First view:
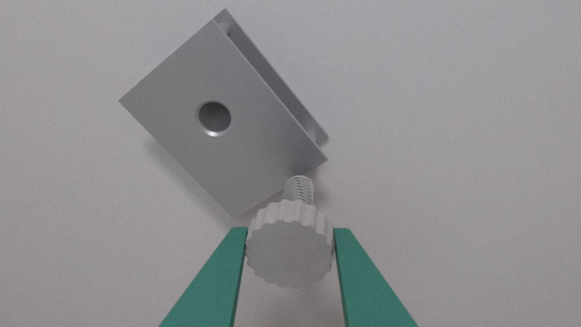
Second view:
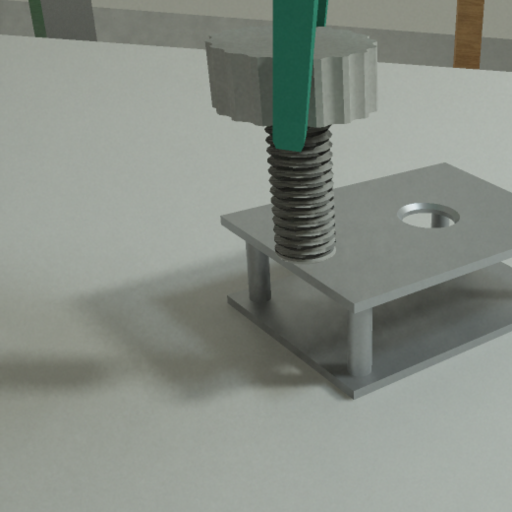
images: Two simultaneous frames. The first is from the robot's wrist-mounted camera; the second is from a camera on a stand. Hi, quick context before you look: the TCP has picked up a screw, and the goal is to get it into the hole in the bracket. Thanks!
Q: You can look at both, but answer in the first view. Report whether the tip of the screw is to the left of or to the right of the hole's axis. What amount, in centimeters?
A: right, 3.96 cm
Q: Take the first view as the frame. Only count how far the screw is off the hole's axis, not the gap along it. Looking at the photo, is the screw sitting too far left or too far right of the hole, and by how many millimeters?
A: Too far right, 39.6 mm
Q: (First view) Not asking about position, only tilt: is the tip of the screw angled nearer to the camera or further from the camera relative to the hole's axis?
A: nearer
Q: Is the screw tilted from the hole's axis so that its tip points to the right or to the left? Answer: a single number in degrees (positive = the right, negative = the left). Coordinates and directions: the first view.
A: 1
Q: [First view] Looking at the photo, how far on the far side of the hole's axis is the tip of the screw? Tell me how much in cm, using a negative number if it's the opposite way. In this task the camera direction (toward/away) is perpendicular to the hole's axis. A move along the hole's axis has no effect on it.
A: 1.40
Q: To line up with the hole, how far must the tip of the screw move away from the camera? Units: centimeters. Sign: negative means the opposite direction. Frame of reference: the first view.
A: -1.40
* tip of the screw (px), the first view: (300, 187)
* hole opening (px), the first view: (214, 118)
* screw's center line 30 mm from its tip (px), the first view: (291, 236)
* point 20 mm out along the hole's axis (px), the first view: (200, 141)
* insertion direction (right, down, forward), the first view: [0.09, -0.48, 0.87]
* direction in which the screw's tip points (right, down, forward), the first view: [0.11, -0.50, 0.86]
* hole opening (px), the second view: (428, 215)
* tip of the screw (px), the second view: (306, 252)
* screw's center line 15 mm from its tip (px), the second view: (301, 178)
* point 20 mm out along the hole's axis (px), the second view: (432, 132)
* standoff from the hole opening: 0.55 cm
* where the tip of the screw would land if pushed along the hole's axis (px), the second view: (306, 277)
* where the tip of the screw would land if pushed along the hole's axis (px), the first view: (301, 180)
